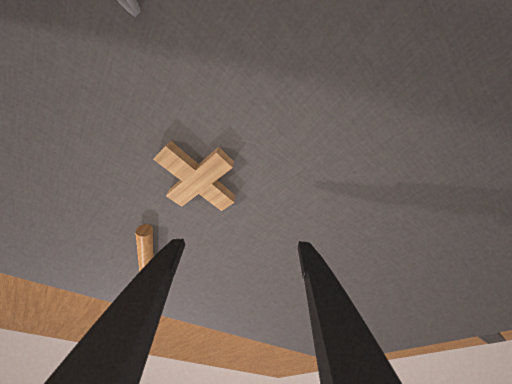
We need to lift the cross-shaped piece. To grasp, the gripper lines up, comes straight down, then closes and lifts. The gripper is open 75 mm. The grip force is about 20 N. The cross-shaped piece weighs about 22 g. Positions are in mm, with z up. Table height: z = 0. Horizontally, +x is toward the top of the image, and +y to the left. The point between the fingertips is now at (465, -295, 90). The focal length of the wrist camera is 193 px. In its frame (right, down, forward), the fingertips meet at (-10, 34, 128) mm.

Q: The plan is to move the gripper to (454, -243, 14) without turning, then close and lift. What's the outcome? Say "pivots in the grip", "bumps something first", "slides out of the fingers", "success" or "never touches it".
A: never touches it

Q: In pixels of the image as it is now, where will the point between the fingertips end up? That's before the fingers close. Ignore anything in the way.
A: (195, 186)

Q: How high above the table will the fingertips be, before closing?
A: 14 mm

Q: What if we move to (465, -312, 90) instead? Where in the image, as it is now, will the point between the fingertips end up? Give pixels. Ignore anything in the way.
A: (267, 243)

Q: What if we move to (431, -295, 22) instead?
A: (247, 208)
